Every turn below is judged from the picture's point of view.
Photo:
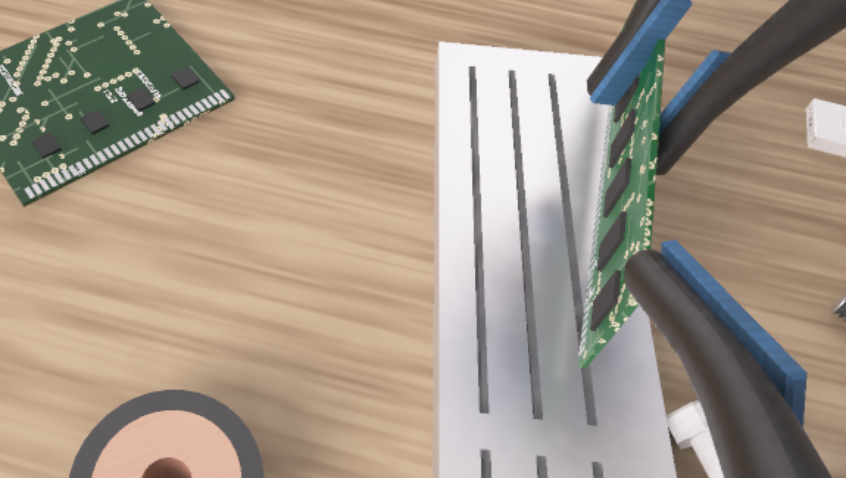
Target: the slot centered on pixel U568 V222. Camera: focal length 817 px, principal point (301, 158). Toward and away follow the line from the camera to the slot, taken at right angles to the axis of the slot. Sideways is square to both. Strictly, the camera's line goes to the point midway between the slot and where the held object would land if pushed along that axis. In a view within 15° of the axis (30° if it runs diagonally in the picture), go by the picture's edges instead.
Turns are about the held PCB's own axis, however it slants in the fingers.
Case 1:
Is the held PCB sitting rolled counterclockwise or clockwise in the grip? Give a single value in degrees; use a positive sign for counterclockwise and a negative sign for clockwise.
-29.2

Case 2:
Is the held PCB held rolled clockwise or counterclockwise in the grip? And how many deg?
29.2° clockwise

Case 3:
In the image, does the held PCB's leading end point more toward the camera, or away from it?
away
